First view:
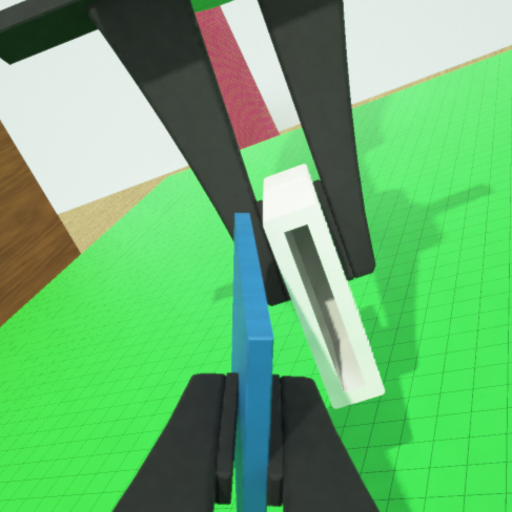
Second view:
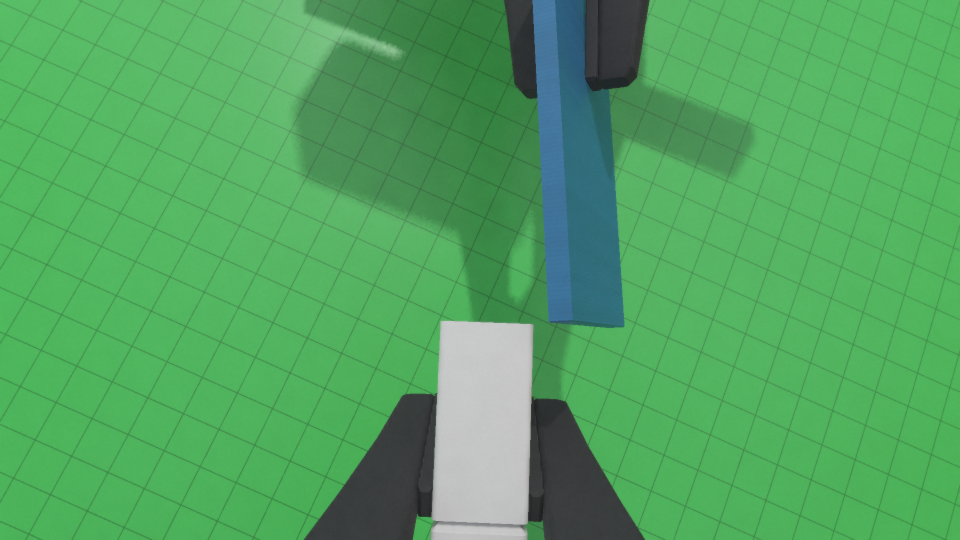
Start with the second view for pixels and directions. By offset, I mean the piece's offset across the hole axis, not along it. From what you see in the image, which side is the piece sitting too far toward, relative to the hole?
The right
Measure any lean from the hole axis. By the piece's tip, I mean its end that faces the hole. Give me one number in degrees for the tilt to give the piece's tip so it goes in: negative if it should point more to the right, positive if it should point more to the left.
+4°
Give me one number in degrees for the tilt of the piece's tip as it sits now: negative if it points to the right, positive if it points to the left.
-4°
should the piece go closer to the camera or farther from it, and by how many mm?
farther from the camera, 8.2 mm
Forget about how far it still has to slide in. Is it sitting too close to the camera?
Yes
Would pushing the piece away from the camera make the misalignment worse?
No
